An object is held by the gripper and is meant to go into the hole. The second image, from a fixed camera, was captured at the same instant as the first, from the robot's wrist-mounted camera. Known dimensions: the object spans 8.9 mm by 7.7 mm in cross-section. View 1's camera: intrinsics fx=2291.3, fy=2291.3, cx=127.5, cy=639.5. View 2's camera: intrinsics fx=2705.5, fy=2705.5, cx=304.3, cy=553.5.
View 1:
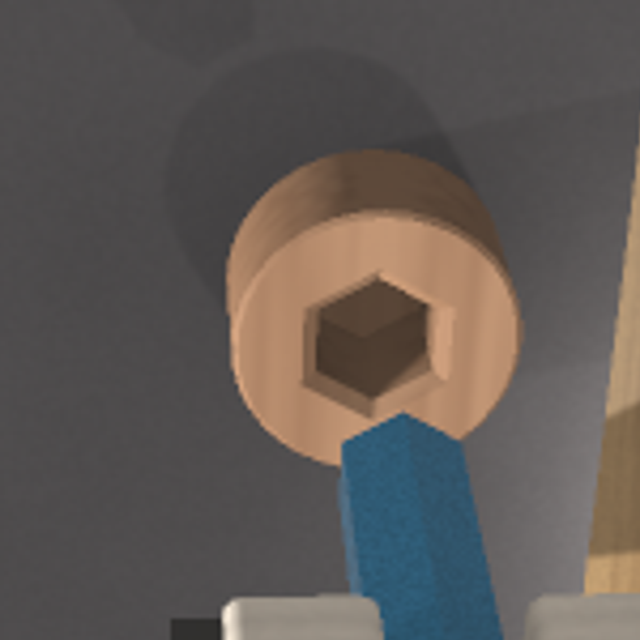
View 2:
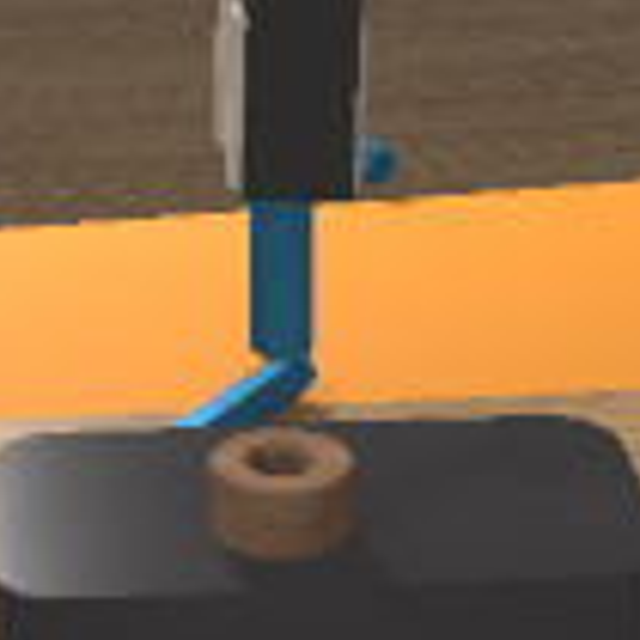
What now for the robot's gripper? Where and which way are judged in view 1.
It's lined up and straight, so slide it straight in.
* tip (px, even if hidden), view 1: [398, 467]
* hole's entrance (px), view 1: [377, 346]
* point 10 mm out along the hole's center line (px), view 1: [389, 416]
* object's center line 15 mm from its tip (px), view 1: [420, 596]
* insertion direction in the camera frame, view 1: [0.00, -0.58, 0.82]
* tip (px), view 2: [282, 352]
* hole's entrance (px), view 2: [281, 458]
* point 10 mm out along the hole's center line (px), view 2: [282, 395]
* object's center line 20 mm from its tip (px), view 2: [282, 218]
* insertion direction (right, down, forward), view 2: [-0.01, 0.88, 0.47]
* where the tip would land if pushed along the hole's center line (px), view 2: [281, 458]
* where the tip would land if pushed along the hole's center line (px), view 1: [377, 347]

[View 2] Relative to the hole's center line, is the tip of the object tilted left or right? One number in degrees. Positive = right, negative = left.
0.3
